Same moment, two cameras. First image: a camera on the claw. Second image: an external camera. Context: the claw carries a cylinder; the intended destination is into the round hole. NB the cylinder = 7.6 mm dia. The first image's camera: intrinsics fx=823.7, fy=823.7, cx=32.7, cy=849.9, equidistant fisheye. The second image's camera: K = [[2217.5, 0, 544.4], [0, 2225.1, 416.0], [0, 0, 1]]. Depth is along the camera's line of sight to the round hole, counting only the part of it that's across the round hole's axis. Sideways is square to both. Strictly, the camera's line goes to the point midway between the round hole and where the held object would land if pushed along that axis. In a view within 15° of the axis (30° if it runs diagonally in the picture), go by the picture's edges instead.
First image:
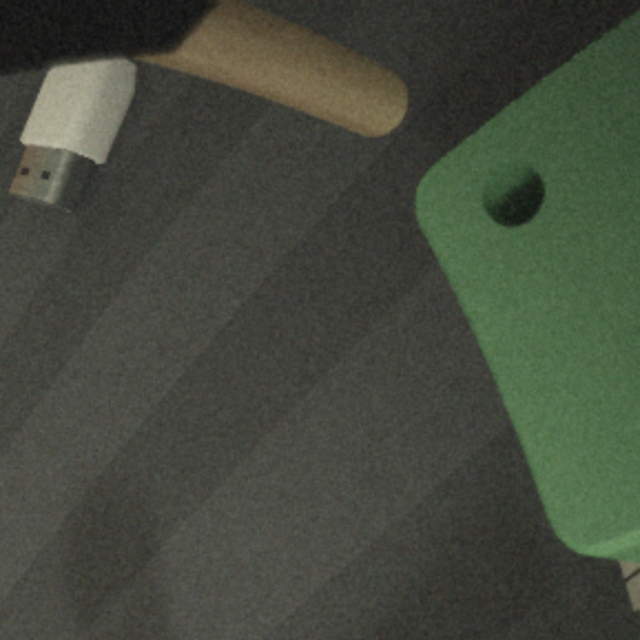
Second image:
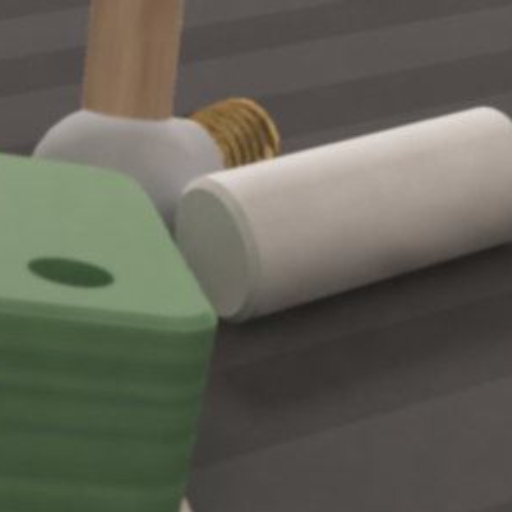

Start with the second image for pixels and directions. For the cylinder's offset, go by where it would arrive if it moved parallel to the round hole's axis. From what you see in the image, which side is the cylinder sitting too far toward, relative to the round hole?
The right
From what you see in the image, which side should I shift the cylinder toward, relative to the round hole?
The left
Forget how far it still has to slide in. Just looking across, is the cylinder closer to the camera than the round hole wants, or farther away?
closer
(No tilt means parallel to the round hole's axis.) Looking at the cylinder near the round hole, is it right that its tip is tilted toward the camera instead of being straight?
Yes
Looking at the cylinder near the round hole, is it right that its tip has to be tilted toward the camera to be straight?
No
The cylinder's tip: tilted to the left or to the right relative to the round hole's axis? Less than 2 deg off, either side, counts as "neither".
right
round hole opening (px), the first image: [512, 193]
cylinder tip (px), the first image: [374, 101]
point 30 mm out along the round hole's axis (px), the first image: [297, 80]
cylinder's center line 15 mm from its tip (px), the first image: [261, 53]
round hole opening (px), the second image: [71, 272]
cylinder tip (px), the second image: [126, 113]
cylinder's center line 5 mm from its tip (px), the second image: [132, 54]
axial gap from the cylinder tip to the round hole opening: 16.6 mm
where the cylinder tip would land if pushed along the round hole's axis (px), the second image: [94, 296]
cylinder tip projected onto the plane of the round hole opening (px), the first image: [479, 160]
